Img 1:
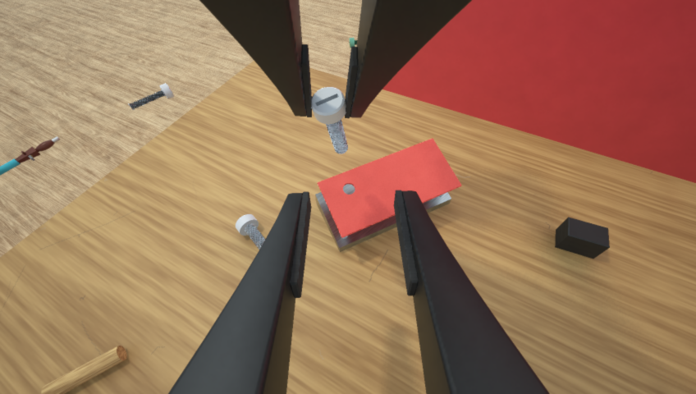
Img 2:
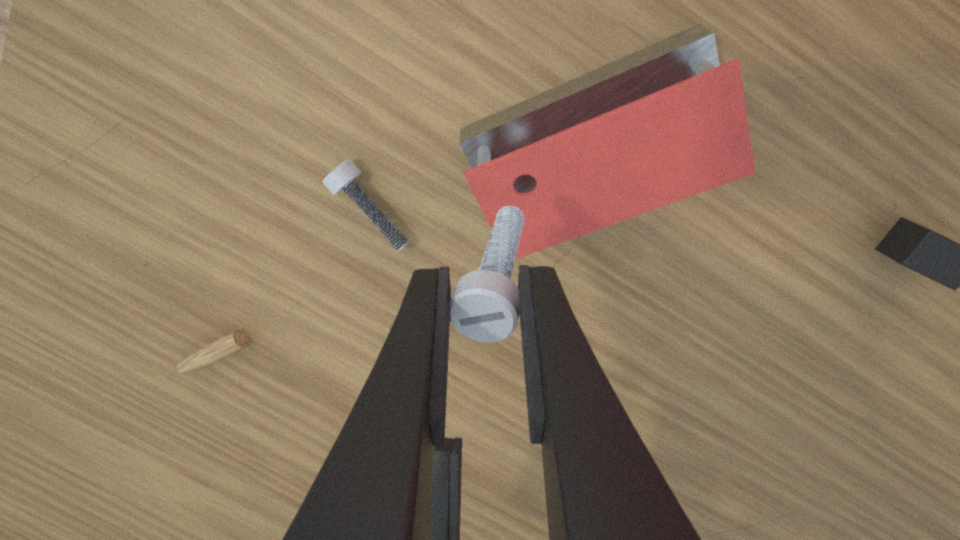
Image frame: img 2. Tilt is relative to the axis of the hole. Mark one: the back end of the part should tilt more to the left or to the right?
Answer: right
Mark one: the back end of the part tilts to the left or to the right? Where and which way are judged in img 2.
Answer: left
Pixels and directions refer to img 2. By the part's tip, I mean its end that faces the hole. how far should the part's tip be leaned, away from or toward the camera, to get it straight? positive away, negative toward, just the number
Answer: -2°
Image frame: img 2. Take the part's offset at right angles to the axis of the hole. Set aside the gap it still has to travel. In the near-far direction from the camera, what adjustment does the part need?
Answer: Move it farther from the camera.
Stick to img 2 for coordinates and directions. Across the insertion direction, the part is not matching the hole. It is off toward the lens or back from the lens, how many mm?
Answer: Toward the lens, 10.6 mm.
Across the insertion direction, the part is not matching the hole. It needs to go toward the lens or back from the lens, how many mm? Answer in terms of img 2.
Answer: Back from the lens, 10.6 mm.
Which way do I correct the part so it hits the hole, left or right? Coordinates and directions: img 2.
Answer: right
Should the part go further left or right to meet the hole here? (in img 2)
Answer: right
